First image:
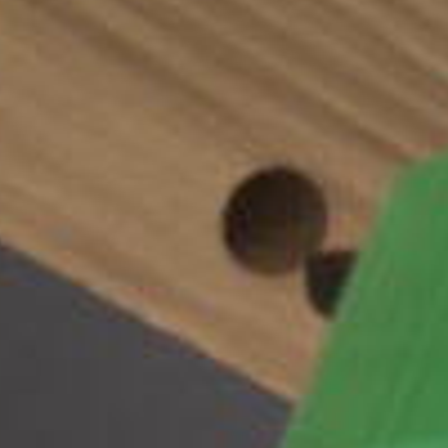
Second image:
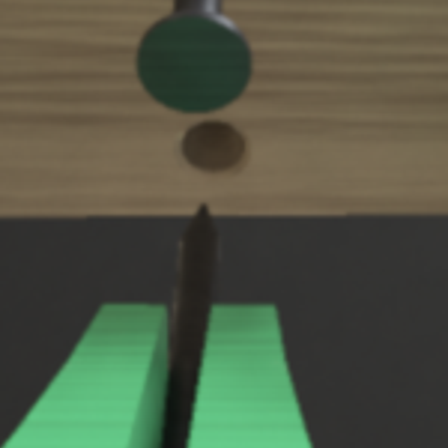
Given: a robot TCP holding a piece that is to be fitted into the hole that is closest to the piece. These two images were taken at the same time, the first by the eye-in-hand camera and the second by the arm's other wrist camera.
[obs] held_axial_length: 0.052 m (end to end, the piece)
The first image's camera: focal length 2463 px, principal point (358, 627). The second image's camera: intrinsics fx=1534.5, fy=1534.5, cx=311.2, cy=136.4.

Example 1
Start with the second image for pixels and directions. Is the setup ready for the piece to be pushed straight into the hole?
Yes. It's lined up and straight, so slide it straight in.
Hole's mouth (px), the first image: (278, 225)
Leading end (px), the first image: (310, 259)
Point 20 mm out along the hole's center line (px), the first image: (368, 308)
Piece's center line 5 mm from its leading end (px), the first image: (333, 278)
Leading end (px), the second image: (203, 204)
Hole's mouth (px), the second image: (212, 150)
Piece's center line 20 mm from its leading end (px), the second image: (194, 327)
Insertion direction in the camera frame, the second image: [-0.03, -0.58, 0.81]
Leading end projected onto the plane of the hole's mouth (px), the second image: (206, 151)
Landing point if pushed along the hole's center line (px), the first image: (269, 220)
